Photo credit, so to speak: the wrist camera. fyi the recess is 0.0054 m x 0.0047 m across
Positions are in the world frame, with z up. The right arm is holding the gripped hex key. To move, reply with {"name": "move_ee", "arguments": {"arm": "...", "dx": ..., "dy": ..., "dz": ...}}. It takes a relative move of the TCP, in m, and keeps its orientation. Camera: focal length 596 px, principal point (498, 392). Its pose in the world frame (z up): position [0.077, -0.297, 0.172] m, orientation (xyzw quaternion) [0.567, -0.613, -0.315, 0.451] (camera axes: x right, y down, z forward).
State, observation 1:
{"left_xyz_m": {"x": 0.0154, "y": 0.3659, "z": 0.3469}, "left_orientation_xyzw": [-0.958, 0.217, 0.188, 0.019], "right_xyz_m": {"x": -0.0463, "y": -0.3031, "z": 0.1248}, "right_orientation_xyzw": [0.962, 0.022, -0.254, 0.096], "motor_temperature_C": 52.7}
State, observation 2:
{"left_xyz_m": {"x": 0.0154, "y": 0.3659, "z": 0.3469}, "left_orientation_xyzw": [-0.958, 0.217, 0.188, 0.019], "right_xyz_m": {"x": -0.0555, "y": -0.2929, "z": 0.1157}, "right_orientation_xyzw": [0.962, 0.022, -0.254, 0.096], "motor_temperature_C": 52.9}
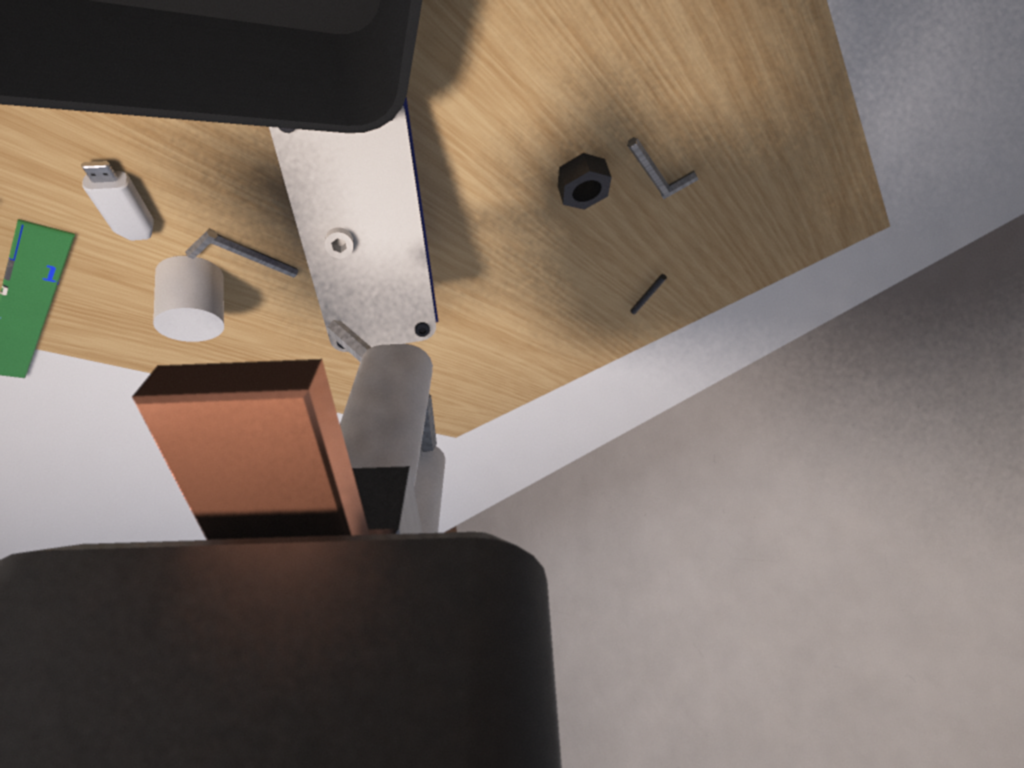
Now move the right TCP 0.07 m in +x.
{"name": "move_ee", "arguments": {"arm": "right", "dx": 0.0700, "dy": 0.0000, "dz": 0.0000}}
